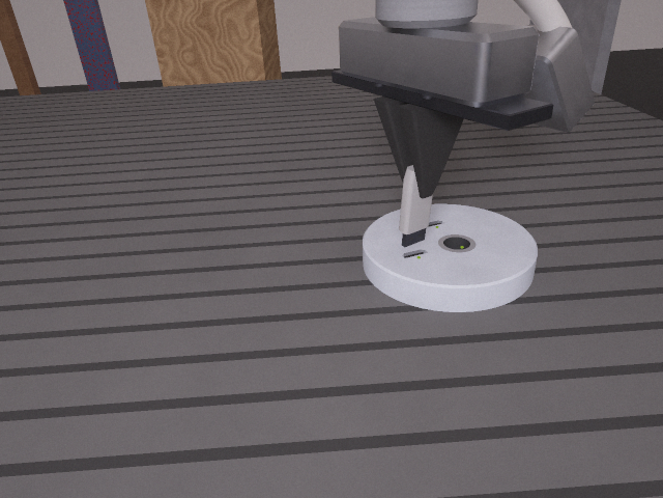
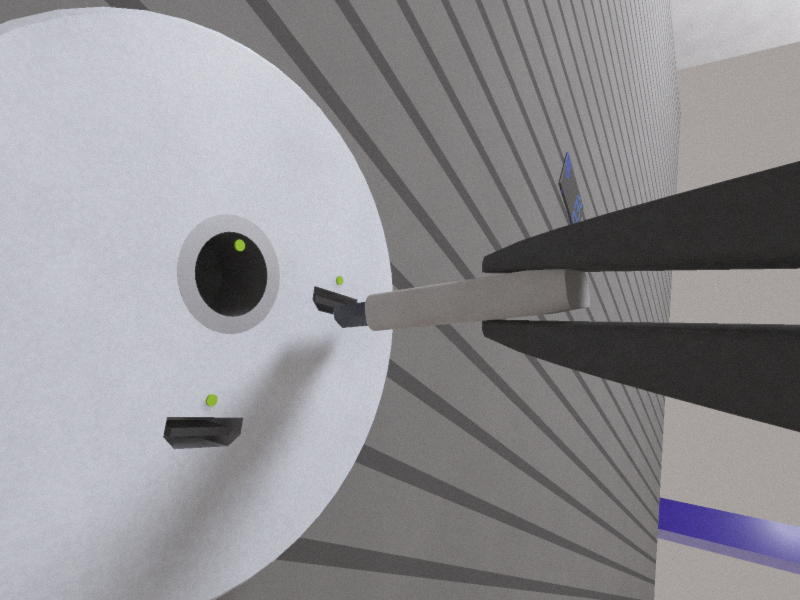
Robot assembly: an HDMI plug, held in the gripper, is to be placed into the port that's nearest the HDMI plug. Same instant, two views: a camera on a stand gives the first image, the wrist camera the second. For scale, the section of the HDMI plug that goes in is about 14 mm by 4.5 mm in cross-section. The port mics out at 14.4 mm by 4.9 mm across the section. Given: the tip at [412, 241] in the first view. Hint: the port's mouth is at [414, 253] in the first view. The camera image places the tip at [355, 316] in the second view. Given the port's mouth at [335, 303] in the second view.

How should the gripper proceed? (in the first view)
Tilt the HDMI plug's rear end 4 deg to the left and 6 deg further from the camera, pivoting on its tip. Twist it 12 deg clockwise, as seen from its rear end. Move the HDMI plug 1.4 mm to the right and 2.2 mm nearer to the camera. Then push it straight in.
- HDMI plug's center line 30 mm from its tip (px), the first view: [417, 194]
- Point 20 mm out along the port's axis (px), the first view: [415, 220]
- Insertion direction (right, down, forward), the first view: [0.05, 0.87, 0.50]
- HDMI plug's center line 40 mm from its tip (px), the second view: [542, 293]
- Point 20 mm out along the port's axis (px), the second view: [411, 304]
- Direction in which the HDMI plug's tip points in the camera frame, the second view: [-0.82, 0.12, 0.56]
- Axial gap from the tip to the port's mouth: 5.9 mm
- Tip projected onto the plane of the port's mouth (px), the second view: [334, 315]
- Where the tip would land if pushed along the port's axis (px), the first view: [411, 251]
